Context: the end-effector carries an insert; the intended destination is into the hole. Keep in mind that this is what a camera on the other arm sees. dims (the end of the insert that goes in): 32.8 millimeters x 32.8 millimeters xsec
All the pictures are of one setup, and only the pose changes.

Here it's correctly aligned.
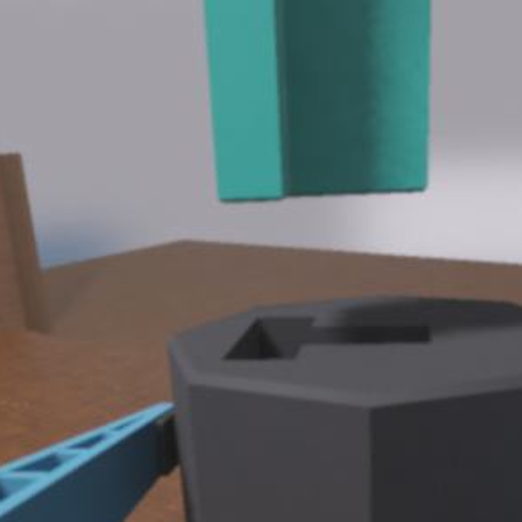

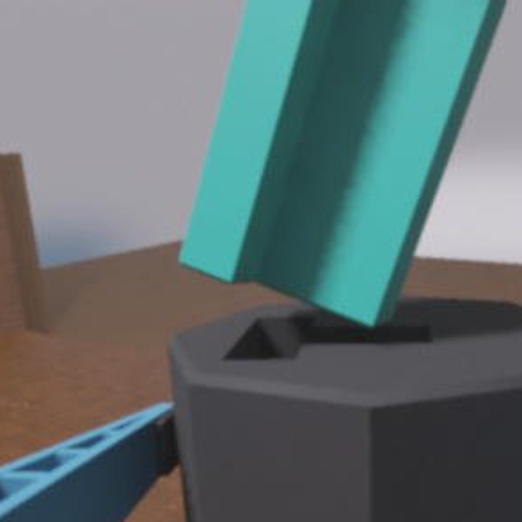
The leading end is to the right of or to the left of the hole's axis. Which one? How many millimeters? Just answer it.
6.3 mm left

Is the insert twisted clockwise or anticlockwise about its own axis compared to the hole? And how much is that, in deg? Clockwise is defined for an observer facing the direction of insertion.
16° clockwise

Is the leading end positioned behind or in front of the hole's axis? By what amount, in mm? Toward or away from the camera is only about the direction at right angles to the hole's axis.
0.5 mm behind
